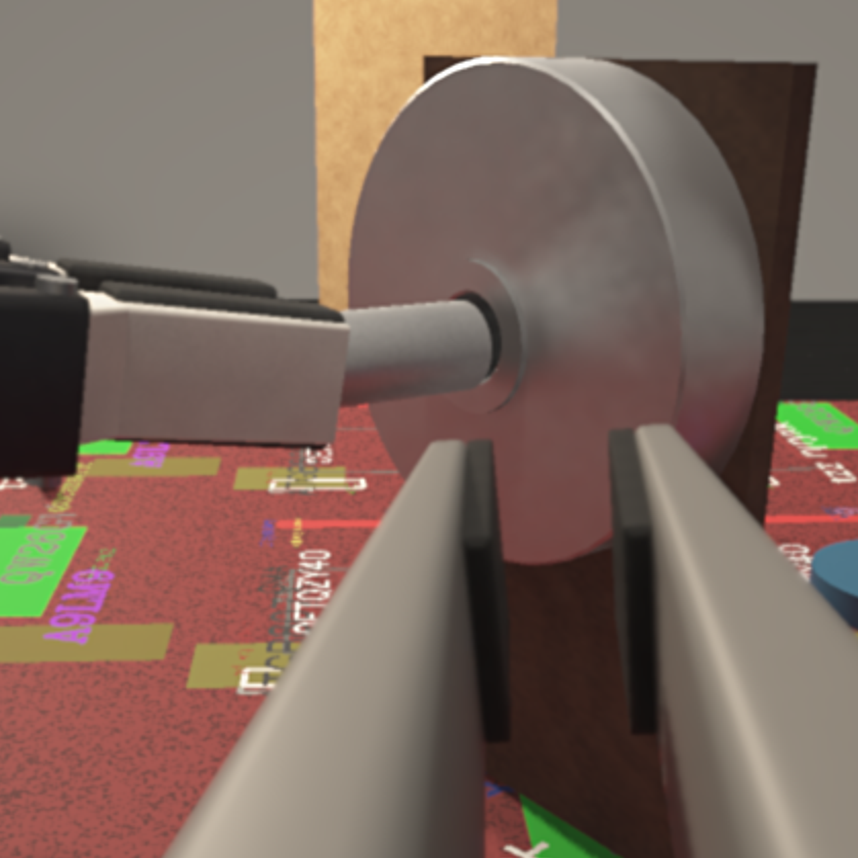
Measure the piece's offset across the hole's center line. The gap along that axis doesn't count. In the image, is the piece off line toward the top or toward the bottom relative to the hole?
Toward the bottom
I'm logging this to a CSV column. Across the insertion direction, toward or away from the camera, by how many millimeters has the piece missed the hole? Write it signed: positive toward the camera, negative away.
3.7
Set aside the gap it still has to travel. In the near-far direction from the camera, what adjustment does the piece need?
Move it farther from the camera.
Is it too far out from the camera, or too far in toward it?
Too far in toward the camera, 3.7 mm.
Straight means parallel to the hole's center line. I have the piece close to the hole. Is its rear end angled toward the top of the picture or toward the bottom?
Top
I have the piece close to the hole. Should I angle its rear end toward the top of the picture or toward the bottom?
Bottom
